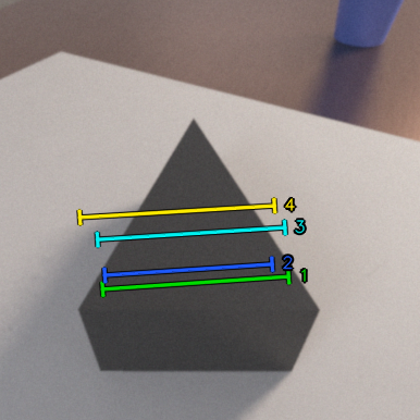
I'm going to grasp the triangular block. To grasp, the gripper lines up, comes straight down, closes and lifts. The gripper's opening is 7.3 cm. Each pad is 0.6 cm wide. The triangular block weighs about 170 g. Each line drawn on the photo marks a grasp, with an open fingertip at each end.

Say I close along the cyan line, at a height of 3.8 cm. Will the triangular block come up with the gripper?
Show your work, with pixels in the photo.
Open fingertips: [97, 239] and [284, 227]
Way in: clear.
The fingers overlap it by 0.5 cm from their tips.
Width at the pads: 5.1 cm
Once gripped, the pads press on it about 15° from head-on.
Weight: about 170 g
Center of mass: [195, 258], 0.2 cm horizontally from the middle of where it's gripped
The pads can hold that.
Answer: Yes
